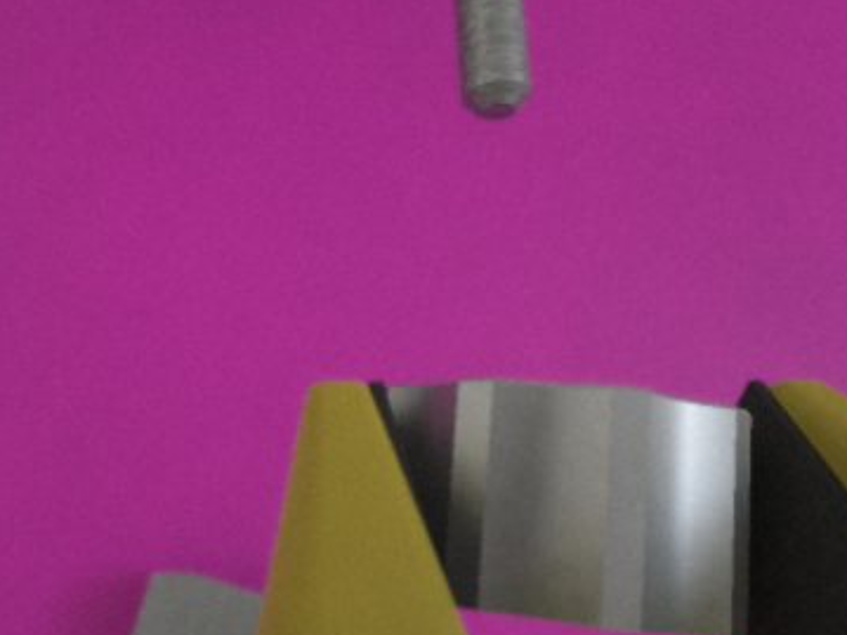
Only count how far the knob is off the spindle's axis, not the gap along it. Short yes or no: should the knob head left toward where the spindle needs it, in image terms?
Yes
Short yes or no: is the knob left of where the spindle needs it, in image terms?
No
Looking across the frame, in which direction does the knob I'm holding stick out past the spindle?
To the right.
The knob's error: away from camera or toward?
Toward the camera.
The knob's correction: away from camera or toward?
Away from the camera.
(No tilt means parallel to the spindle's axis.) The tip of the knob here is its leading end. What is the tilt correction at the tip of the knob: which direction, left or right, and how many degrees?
Left, 8°
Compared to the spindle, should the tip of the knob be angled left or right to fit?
Left.
